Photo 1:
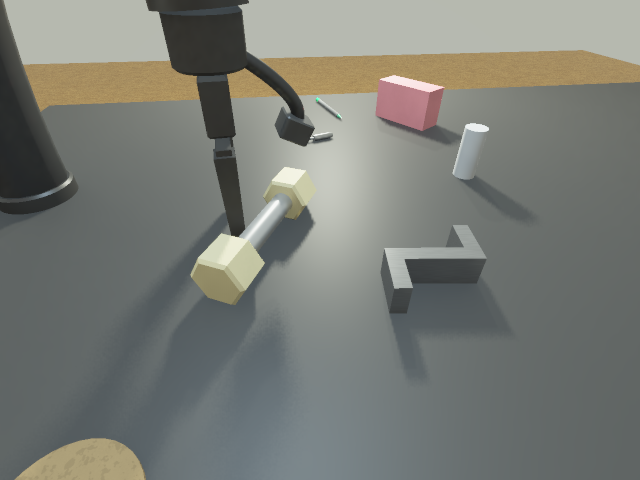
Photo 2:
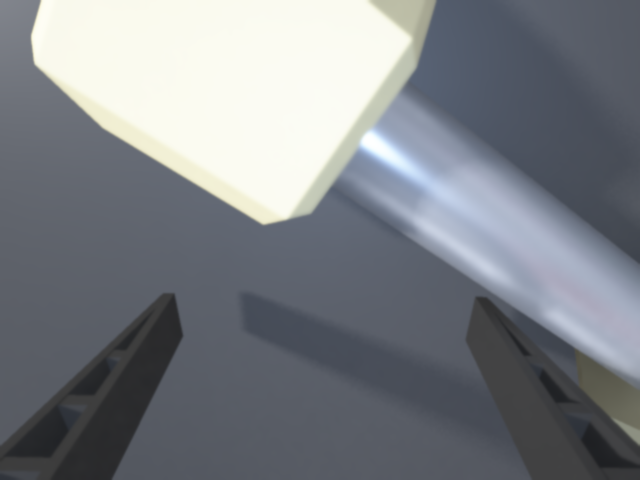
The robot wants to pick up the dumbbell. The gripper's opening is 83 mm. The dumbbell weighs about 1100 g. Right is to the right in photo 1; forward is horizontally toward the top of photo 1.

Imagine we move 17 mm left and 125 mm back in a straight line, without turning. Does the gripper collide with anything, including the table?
Yes.
